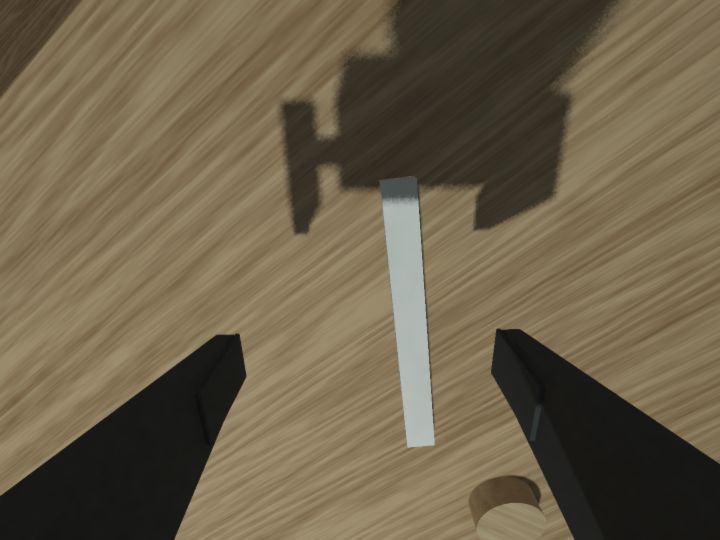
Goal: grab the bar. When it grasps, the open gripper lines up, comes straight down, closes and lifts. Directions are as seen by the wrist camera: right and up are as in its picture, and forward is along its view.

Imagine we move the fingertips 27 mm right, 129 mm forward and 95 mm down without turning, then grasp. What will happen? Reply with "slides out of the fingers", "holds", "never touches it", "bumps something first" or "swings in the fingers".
holds

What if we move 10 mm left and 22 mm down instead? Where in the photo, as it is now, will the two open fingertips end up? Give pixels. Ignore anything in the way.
(213, 419) and (462, 415)

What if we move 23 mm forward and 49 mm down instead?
(262, 459) and (470, 457)

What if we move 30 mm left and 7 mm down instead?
(158, 374) and (406, 370)

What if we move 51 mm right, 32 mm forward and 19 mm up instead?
(385, 293) and (582, 289)

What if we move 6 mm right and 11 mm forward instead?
(269, 348) and (498, 344)

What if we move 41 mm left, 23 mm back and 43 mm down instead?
(66, 531) and (375, 528)

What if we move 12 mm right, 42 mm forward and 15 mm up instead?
(299, 300) and (481, 296)
